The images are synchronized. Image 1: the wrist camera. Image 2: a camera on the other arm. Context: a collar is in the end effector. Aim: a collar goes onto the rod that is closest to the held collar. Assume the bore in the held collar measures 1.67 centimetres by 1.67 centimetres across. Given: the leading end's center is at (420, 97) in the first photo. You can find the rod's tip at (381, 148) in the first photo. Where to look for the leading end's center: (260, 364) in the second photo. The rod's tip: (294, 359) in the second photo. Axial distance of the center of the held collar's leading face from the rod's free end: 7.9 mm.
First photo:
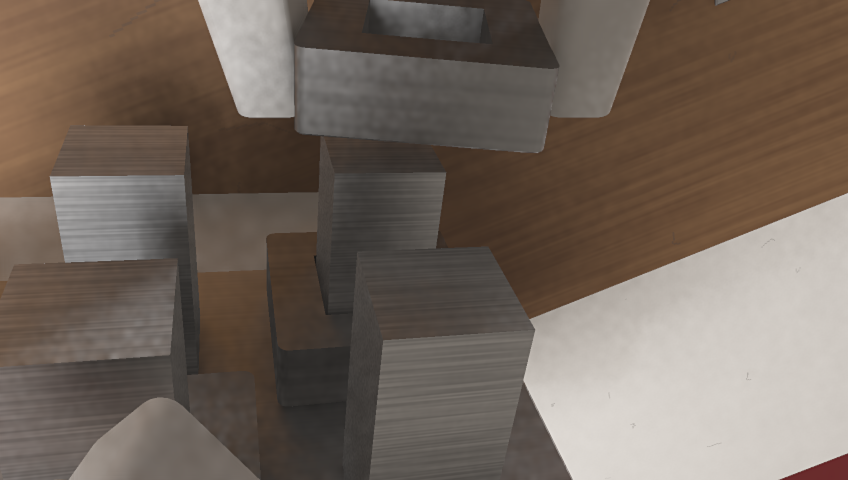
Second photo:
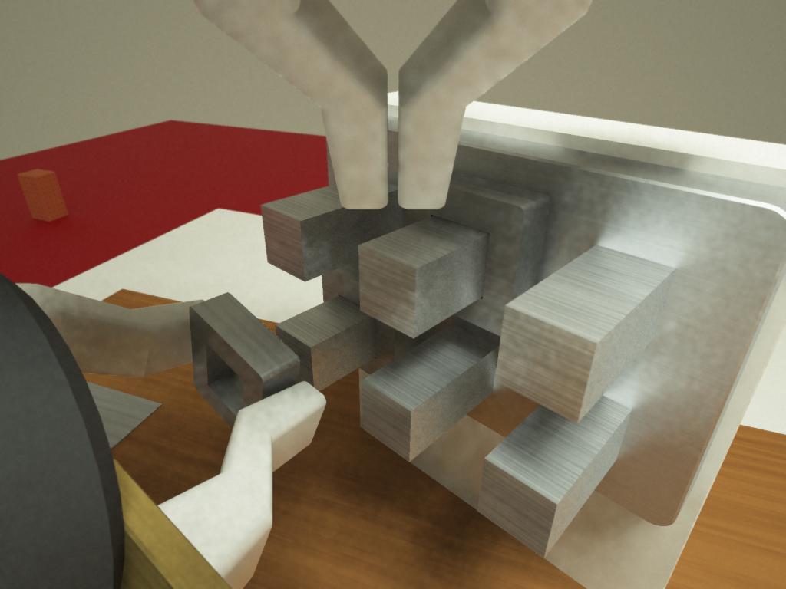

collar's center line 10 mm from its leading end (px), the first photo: (426, 29)
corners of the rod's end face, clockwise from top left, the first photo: (321, 126), (420, 127), (446, 172), (334, 173)
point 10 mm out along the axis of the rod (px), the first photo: (386, 83)
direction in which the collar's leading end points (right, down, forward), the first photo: [-0.09, 0.84, 0.53]
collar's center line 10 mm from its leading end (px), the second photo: (228, 381)
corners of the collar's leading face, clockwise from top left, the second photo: (227, 289), (301, 357), (292, 437), (227, 369)
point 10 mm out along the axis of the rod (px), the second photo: (264, 375)
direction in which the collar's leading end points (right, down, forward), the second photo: [0.67, -0.35, 0.66]
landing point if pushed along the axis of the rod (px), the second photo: (283, 352)
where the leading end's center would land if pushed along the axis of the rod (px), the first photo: (414, 147)
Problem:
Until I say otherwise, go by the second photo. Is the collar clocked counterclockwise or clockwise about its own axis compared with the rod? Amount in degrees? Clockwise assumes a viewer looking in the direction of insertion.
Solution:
13° clockwise
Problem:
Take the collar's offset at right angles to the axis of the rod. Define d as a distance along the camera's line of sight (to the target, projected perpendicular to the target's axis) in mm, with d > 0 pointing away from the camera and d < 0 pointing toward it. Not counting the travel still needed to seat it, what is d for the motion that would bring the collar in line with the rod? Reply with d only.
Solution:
-4
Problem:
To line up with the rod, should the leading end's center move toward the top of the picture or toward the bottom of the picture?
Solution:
down
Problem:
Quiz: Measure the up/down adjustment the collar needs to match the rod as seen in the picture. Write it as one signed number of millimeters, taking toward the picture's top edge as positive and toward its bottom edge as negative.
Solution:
-3 mm
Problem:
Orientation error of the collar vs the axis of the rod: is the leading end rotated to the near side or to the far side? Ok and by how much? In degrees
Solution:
1° to the far side
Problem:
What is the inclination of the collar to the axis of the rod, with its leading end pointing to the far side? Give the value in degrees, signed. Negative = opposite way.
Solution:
+1
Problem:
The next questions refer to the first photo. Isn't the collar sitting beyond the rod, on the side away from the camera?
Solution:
Yes
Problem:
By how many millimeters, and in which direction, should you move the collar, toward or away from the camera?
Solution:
2 mm toward the camera
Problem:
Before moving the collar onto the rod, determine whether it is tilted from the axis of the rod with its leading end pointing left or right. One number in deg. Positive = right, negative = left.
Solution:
+1
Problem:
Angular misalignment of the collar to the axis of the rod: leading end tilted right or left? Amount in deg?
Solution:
1° right
